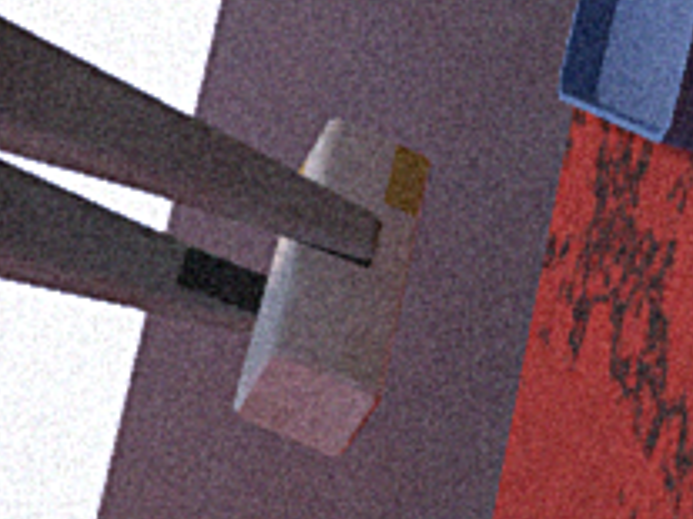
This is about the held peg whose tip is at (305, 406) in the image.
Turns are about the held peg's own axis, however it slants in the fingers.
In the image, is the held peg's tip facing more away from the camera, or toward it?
Toward
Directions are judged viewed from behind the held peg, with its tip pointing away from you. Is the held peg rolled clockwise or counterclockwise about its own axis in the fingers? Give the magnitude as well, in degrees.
Counterclockwise, 5°
